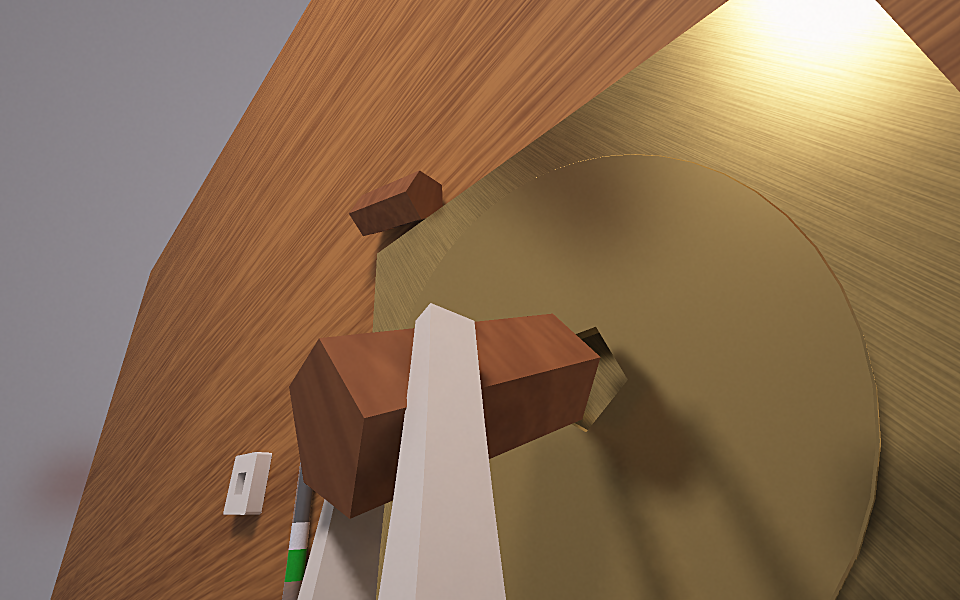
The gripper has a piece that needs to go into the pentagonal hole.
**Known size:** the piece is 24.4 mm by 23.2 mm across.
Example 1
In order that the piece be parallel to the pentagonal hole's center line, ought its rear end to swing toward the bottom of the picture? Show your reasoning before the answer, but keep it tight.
Leading end at [553, 368]
50 mm back along its center line: [357, 418]
If it were straight, that would be at [372, 303]
The difference has a component of 113.6 px toward the bottom of the picture
At about 6.63 px/mm, that's 113.6 / 6.63 = 17.1 mm
Its rear end leans asin(17.1 / 50) = 20° that way, so its leading end points toward the top of the picture
Final answer: no
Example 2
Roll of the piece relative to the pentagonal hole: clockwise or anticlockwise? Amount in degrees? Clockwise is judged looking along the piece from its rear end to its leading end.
anticlockwise, 13 degrees
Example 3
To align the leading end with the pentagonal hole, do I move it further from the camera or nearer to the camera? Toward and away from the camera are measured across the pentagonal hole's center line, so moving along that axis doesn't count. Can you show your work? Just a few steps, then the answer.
Leading end at [553, 368], pentagonal hole at [576, 376]
Gap along the axis ≈ 12.6 mm
Pushed straight in, it lands at [581, 378]
Its miss has a component of 5.9 px nearer to the camera
Scale that way ≈ 3.44 px/mm
Offset = 5.9 / 3.44 = 1.7 mm
Final answer: further
